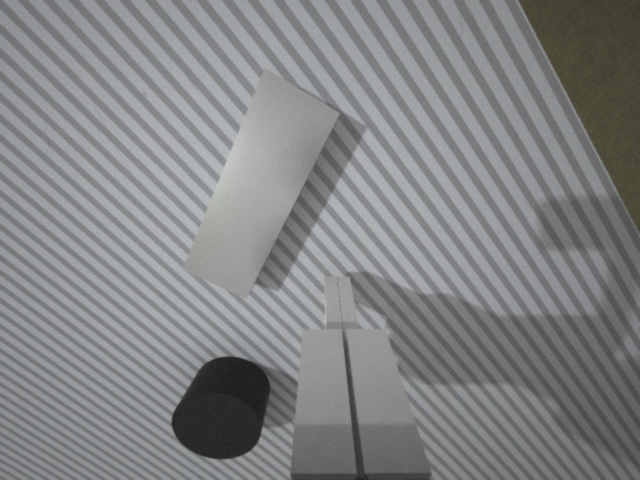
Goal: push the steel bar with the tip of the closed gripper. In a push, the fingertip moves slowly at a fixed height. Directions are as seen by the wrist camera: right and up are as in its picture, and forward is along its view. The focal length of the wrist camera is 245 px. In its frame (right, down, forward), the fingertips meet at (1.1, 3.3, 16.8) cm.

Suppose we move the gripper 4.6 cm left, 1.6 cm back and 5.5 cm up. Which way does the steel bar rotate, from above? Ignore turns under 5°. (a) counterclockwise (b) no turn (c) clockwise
b

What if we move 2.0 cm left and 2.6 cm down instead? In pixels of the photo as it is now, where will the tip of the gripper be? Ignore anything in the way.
(307, 325)

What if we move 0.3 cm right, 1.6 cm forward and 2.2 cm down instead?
(339, 313)

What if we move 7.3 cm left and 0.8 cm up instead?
(229, 277)

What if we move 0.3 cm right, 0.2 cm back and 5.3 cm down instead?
(341, 366)

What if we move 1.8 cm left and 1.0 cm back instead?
(309, 291)
